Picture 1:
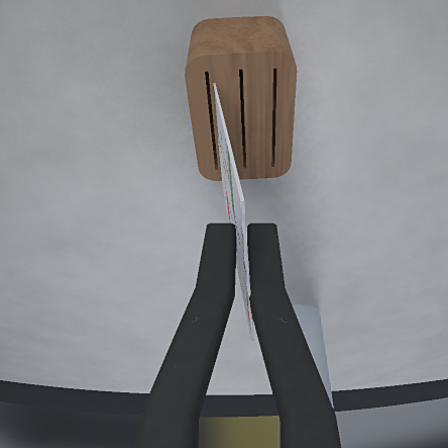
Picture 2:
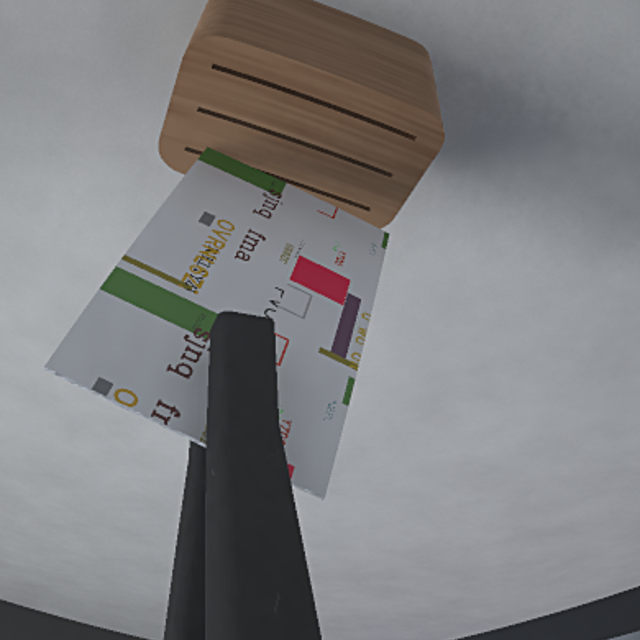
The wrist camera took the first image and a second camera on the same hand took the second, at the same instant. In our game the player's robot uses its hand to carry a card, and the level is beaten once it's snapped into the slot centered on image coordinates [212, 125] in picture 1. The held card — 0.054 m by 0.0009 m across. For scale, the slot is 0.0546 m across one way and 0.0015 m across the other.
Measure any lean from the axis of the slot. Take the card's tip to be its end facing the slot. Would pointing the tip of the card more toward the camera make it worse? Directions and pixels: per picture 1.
No

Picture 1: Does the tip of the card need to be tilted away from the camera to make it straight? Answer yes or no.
no

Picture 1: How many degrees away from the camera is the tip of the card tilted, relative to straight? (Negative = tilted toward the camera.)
13°

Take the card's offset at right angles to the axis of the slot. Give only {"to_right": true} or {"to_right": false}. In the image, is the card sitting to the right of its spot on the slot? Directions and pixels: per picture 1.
{"to_right": true}

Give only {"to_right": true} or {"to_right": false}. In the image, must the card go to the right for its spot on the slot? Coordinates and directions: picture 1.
{"to_right": false}

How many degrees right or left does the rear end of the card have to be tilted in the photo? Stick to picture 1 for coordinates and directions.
5° left.

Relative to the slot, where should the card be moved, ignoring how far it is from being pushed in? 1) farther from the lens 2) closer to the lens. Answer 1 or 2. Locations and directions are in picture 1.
2
